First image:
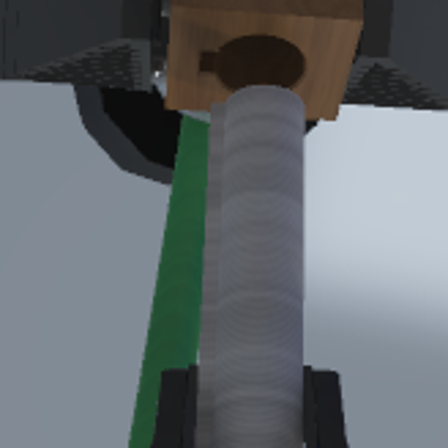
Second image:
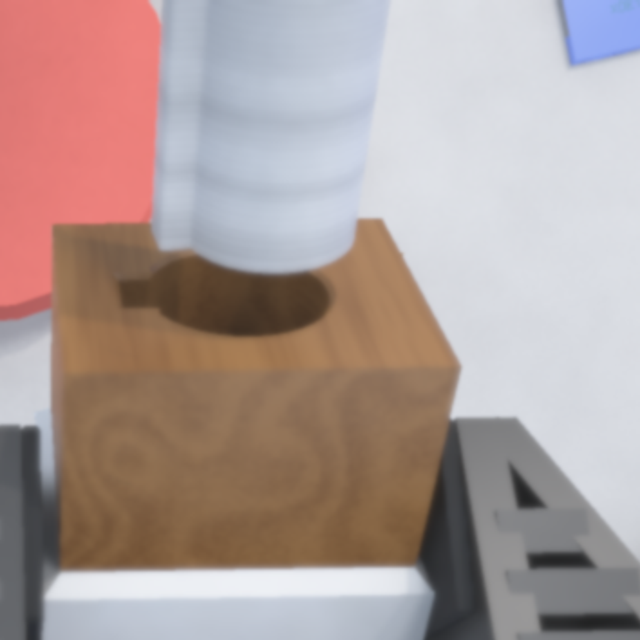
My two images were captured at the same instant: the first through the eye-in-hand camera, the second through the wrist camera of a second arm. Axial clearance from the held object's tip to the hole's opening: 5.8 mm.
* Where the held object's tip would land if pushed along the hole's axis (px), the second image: (258, 304)
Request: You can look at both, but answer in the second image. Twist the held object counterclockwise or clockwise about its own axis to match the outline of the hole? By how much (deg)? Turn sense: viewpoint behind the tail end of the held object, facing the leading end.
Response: Clockwise, 5 deg
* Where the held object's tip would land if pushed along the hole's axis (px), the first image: (264, 78)
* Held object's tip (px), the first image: (264, 108)
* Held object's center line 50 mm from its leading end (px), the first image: (257, 401)
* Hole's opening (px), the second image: (237, 288)
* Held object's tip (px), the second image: (266, 235)
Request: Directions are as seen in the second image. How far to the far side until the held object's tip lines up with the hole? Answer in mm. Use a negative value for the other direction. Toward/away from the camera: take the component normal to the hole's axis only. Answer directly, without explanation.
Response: 2
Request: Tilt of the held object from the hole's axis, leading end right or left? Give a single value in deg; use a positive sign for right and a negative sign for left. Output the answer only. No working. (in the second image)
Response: 0
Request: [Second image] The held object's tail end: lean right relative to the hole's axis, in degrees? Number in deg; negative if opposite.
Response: 0
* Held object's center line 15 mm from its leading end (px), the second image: (287, 34)
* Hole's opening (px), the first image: (259, 67)
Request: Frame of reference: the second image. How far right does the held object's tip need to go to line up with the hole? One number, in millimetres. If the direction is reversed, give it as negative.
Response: -2
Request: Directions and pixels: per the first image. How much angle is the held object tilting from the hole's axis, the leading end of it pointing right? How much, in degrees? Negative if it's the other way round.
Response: 1
